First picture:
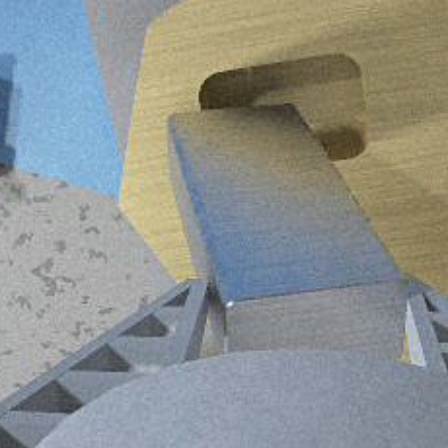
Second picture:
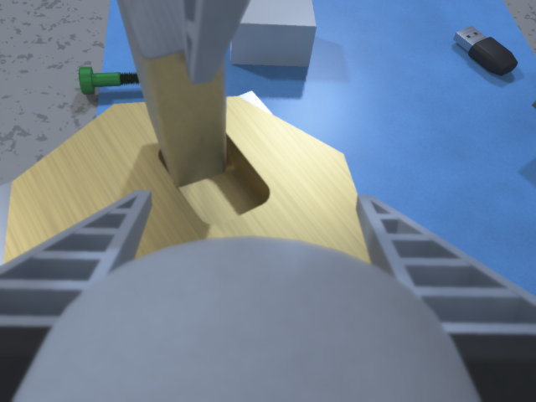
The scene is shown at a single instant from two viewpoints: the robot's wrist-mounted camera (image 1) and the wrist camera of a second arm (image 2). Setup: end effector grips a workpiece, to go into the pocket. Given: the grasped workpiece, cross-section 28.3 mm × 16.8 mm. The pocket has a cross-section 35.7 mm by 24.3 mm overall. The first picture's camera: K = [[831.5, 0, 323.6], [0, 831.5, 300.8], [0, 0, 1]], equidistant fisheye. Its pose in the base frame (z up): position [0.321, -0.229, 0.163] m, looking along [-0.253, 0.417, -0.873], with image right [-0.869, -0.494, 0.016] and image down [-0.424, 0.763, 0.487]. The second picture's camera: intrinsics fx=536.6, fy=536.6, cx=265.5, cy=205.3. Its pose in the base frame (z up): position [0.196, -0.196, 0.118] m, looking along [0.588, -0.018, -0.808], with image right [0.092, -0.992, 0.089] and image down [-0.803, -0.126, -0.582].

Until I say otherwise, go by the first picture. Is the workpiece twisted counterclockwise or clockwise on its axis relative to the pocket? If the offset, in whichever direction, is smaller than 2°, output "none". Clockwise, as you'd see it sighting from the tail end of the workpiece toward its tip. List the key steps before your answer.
Across its tip, its midline runs from (167, 149) to (296, 137)
Matched to the pocket, that would run from (168, 160) to (295, 127)
So it's rolled about 10° clockwise
Answer: clockwise
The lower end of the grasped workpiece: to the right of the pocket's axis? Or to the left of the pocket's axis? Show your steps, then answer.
Tip at (232, 143), pocket at (284, 115)
Gap along the axis ≈ 4.7 mm
Pushed straight in, it lands at (234, 136)
Its miss has a component of 45.7 px left
Scale that way ≈ 4.56 px/mm
Offset = 45.7 / 4.56 = 10.0 mm
Answer: left
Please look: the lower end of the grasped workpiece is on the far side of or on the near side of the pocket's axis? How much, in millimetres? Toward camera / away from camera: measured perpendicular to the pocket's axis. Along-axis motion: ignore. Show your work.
The first picture: tip at (232, 143), pocket at (284, 115)
The second picture: tip at (186, 140), pocket at (213, 172)
Let g be the gap along the axis, d the offset away from the first picture's camera, and s the offset to the right in the first picture
s ≈ -10.0 mm
In the first picture it looks 6.9 mm out along the axis: 0.28 g + 0.95 d + 0.09 s = 6.9
In the second picture it looks 9.7 mm out along the axis: 0.63 g - 0.13 d - 0.76 s = 9.7
Solving: g = 4.7 mm, d = 6.8 mm
Answer: far side, 6.8 mm
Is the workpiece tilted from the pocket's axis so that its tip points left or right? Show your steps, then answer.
Tip at (232, 143)
50 mm back along its center line: (289, 270)
If it were straight, that would be at (206, 241)
The difference has a component of 87.6 px right
At about 6.14 px/mm, that's 87.6 / 6.14 = 14.3 mm
Its tail end leans asin(14.3 / 50) = 17° that way, so its tip points left
Answer: left
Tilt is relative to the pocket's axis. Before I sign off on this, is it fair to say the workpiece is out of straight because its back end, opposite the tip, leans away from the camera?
Yes
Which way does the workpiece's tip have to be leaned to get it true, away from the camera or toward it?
Away
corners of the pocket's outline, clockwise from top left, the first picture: (193, 76), (358, 49), (373, 155), (215, 179)
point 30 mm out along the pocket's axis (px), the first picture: (280, 161)
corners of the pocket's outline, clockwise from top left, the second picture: (152, 148), (218, 122), (277, 197), (207, 230)
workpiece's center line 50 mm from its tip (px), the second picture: (172, 44)
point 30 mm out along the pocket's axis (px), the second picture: (214, 101)
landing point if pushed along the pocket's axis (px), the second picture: (187, 150)
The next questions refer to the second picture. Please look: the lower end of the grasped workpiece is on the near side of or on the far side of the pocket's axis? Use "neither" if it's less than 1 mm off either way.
far side
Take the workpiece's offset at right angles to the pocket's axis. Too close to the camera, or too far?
Too far.
